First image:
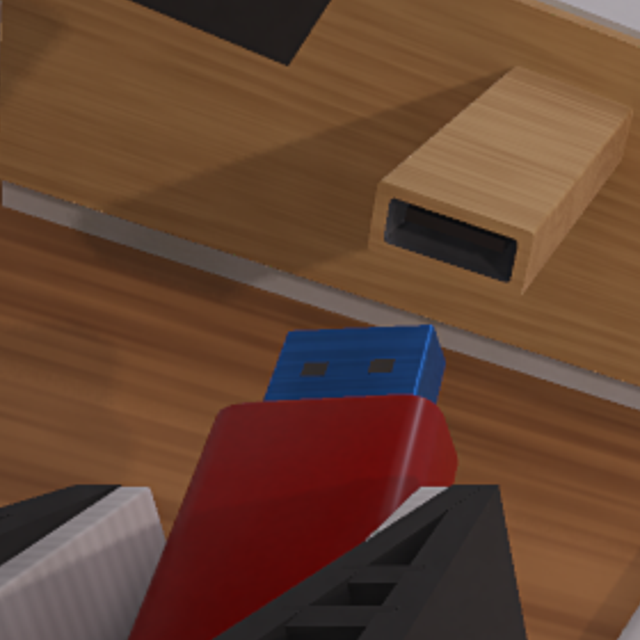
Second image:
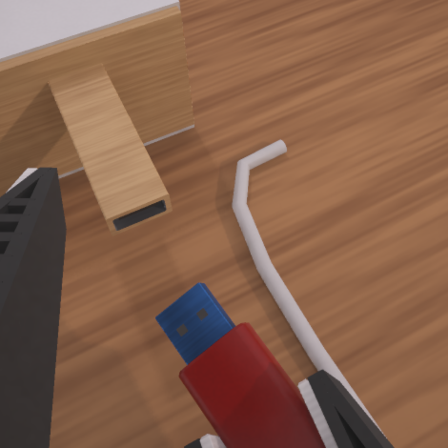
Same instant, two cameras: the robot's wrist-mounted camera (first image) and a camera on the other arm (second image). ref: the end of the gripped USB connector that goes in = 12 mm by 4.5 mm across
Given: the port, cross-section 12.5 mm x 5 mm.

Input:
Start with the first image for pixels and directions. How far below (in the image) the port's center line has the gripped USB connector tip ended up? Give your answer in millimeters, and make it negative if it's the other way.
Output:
2
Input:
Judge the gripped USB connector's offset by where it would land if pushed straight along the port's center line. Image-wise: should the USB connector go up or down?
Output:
Up
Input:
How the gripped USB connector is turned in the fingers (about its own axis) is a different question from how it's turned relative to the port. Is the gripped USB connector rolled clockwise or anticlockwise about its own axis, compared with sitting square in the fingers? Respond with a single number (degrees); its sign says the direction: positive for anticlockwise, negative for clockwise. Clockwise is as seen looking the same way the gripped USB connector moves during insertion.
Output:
-3
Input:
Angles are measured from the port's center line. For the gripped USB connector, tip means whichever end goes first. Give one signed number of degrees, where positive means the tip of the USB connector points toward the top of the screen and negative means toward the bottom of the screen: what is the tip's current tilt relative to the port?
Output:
14
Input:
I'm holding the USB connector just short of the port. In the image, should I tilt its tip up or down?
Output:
Down
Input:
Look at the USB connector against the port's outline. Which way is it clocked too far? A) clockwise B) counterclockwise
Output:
B
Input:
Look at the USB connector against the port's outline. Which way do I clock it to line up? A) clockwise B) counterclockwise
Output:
A
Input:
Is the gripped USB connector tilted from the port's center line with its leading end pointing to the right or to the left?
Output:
left
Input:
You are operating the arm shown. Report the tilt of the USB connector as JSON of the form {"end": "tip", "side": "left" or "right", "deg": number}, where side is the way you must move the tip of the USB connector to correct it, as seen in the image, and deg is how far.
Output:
{"end": "tip", "side": "right", "deg": 6}
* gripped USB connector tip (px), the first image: (368, 346)
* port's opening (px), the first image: (451, 241)
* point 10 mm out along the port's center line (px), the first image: (417, 277)
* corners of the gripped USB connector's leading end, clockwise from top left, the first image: (287, 329), (434, 322), (447, 363), (304, 370)
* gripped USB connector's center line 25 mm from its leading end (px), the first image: (307, 551)
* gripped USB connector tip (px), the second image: (179, 299)
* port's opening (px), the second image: (140, 215)
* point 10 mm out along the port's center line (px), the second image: (156, 250)
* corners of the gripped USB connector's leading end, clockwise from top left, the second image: (154, 317), (198, 281), (204, 282), (161, 317)
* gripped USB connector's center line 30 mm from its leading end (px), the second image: (266, 422)
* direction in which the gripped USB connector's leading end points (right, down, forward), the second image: [-0.60, -0.75, 0.28]
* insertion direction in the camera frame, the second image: [-0.44, -0.74, 0.50]
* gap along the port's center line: 22 mm
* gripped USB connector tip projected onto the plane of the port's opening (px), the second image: (142, 218)
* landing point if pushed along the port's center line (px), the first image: (449, 257)
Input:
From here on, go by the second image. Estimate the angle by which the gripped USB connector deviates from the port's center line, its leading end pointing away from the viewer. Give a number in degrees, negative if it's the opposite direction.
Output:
-12
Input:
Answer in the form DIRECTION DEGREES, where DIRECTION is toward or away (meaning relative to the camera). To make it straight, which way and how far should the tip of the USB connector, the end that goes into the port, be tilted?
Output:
away 12
